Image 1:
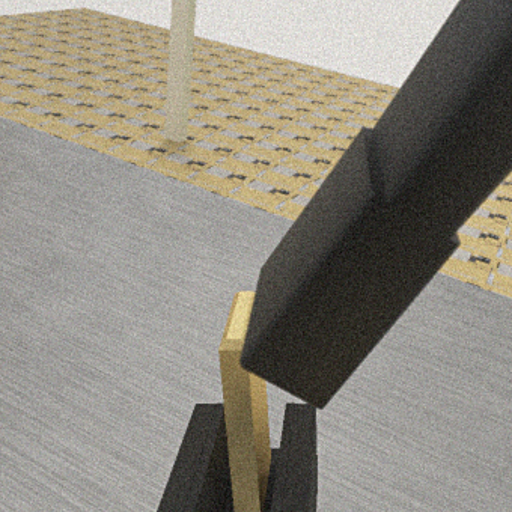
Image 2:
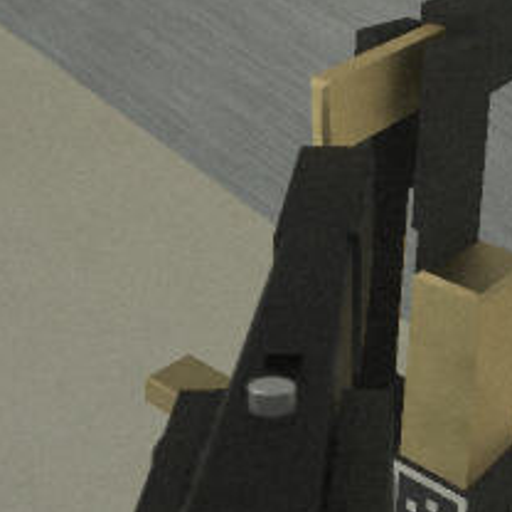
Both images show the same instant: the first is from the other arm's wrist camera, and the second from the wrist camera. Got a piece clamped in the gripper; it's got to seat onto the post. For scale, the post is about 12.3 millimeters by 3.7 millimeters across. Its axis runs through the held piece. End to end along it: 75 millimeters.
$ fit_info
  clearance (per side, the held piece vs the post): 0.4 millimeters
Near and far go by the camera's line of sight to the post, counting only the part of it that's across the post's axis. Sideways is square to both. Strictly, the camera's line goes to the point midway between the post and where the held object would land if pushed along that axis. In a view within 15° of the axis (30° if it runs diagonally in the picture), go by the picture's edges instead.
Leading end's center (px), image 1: (287, 332)
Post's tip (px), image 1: (240, 313)
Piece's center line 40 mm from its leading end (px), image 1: (501, 54)
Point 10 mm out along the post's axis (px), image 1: (234, 249)
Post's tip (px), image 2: (316, 119)
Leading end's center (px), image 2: (336, 206)
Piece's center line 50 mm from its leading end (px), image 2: (286, 465)
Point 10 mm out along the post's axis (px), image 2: (270, 143)
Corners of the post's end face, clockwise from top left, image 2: (311, 85), (321, 88), (322, 153), (312, 150)
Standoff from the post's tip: 4.6 mm
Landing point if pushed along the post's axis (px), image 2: (356, 194)
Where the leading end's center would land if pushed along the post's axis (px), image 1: (289, 363)

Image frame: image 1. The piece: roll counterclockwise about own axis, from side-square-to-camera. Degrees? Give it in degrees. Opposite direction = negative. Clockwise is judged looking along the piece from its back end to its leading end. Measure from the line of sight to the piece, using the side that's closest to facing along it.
+19

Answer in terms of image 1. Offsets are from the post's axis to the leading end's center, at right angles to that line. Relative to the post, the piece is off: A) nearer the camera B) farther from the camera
A

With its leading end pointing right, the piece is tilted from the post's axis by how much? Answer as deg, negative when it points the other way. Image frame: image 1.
-34

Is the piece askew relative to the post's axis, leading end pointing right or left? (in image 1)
Left

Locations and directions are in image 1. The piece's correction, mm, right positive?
-5.8 mm

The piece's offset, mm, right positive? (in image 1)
5.8 mm

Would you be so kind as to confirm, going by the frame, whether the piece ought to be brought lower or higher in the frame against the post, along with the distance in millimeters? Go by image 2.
Higher, 12.4 mm

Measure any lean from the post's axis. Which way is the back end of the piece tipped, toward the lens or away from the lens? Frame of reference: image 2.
Toward the lens

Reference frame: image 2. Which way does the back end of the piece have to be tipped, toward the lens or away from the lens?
Away from the lens
